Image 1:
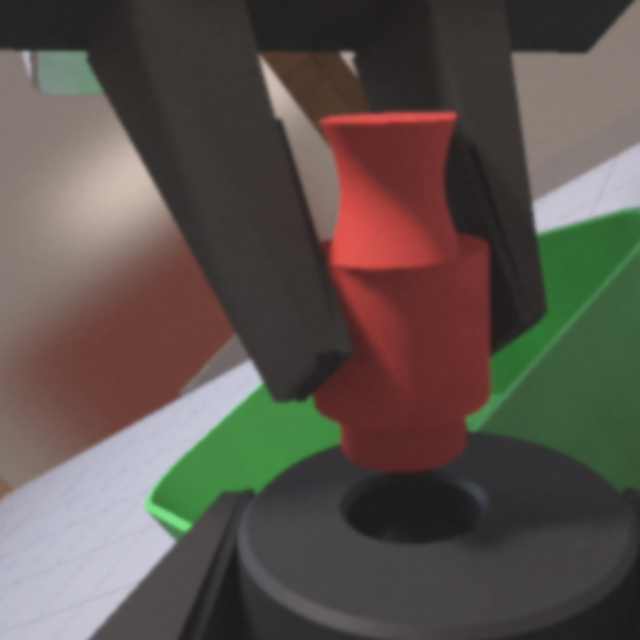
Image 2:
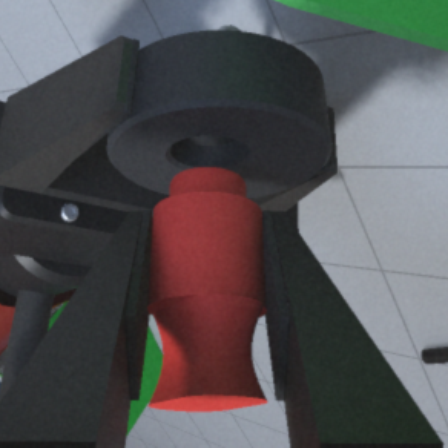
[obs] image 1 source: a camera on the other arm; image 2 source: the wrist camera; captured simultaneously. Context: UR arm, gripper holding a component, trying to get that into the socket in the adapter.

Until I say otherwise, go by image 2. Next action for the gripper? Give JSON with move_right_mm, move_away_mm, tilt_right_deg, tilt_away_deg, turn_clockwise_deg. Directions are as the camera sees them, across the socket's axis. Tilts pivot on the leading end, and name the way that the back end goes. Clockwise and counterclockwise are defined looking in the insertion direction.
{"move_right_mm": 0.3, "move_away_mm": 2.1, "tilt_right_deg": 0, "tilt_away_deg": 2, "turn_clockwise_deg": 0}
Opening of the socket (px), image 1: x=414, y=503
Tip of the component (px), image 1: x=404, y=445
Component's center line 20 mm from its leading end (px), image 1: x=398, y=299
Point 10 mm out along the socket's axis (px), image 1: x=413, y=435
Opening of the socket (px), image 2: x=209, y=155
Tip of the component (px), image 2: x=207, y=183
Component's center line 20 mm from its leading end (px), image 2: x=207, y=275
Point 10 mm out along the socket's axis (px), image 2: x=209, y=197
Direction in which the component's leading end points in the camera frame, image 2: [0.02, -0.82, 0.57]
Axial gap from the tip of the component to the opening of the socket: 7.7 mm
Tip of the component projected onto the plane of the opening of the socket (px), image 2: x=207, y=151
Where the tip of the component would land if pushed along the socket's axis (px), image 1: x=404, y=497
